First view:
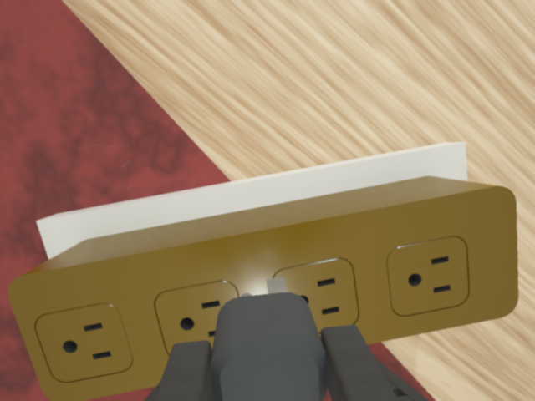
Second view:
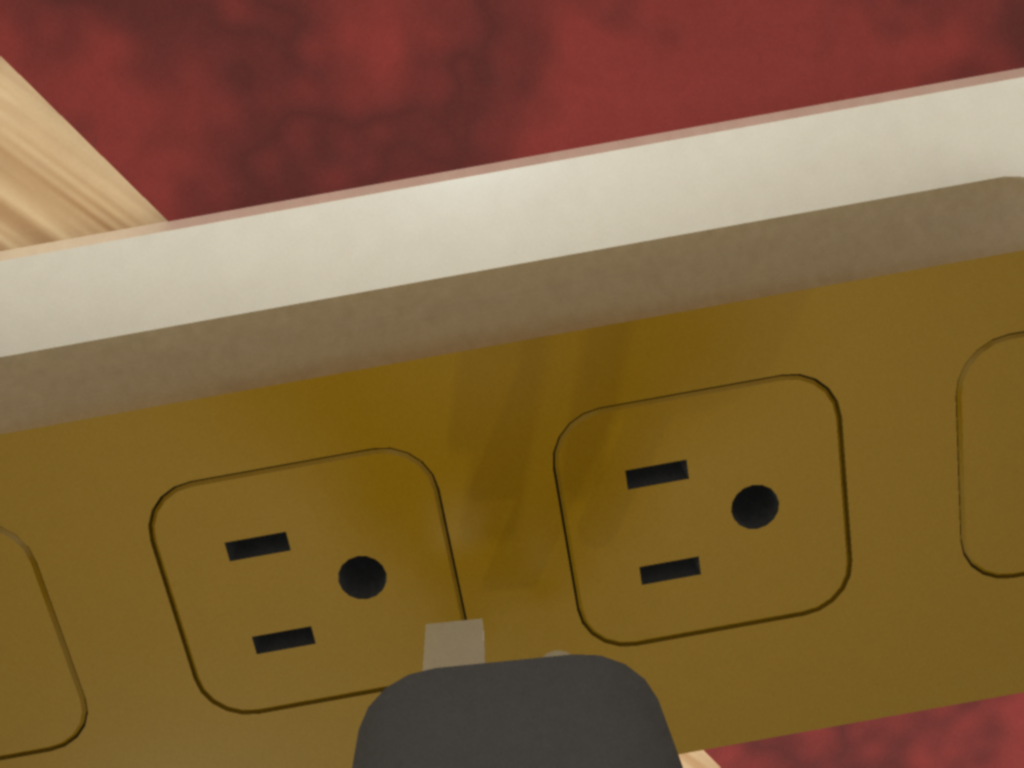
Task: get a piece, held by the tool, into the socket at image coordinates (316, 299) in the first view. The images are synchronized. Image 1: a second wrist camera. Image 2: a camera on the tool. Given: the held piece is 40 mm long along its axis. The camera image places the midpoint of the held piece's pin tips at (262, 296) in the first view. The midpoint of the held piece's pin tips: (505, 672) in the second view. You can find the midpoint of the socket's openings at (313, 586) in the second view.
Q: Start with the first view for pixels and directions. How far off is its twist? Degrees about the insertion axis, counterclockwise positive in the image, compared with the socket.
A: -5

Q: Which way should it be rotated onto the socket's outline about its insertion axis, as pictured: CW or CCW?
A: CCW

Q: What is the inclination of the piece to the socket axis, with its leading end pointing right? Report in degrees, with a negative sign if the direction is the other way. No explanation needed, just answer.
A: +1

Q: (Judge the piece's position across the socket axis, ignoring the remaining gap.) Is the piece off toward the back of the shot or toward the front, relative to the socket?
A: Toward the front

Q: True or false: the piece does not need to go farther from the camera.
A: False

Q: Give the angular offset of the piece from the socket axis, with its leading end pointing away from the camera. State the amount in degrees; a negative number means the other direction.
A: -3

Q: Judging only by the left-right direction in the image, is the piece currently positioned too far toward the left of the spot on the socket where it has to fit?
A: Yes
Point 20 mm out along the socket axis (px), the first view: (329, 328)
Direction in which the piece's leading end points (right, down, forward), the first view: [-0.05, -0.23, 0.97]
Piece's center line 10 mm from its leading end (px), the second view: (509, 723)
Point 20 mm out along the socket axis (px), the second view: (284, 686)
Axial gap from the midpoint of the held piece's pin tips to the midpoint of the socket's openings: 9 mm
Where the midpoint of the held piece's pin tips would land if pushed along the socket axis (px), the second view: (502, 630)
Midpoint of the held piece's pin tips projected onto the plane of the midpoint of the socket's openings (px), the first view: (261, 285)

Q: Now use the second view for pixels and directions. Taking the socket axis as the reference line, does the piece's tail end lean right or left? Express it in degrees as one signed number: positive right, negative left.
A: 0
